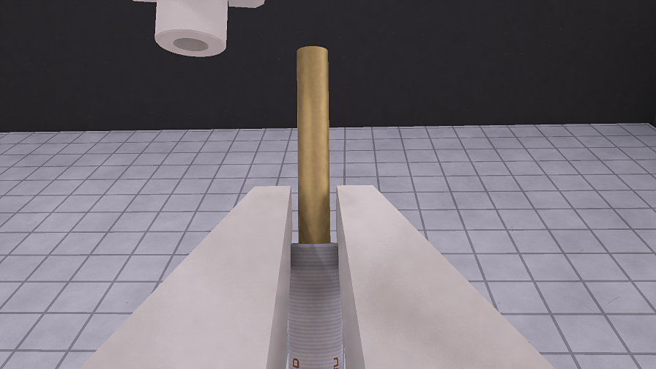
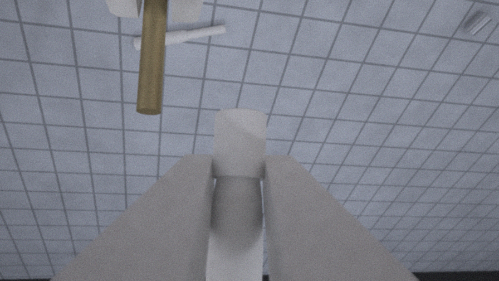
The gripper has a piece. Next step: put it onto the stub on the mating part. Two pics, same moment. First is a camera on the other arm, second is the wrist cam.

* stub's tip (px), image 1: (312, 51)
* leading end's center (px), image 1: (191, 44)
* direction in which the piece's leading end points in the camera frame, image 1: [-0.01, 0.99, -0.11]
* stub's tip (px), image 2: (148, 111)
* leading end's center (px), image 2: (241, 114)
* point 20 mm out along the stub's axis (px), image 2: (143, 193)
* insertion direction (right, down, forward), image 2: [0.01, -0.98, 0.21]
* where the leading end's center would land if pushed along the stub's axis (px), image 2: (241, 113)
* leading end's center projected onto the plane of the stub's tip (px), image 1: (191, 46)
